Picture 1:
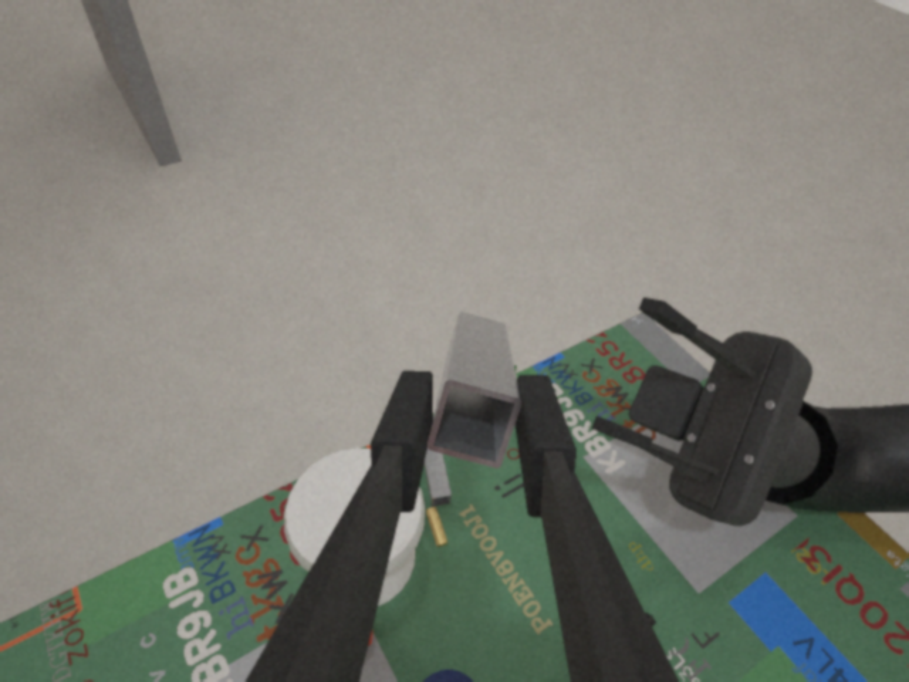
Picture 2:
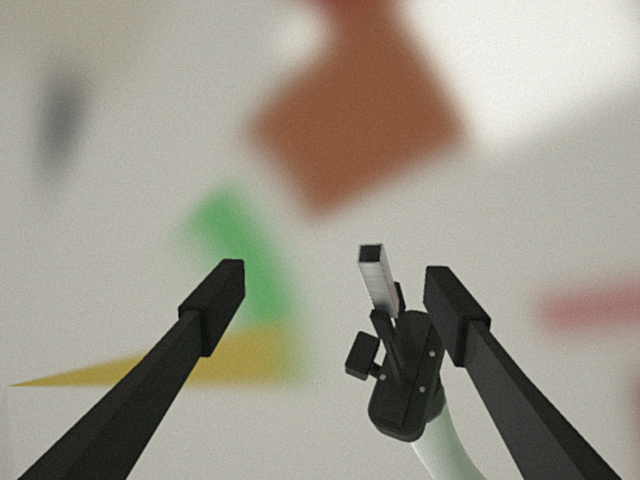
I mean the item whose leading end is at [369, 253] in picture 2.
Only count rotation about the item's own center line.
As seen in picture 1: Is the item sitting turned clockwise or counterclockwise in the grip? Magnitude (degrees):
14° clockwise
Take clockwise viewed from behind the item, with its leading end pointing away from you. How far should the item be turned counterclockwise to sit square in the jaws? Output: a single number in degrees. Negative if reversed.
14
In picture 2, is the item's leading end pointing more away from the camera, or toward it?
toward
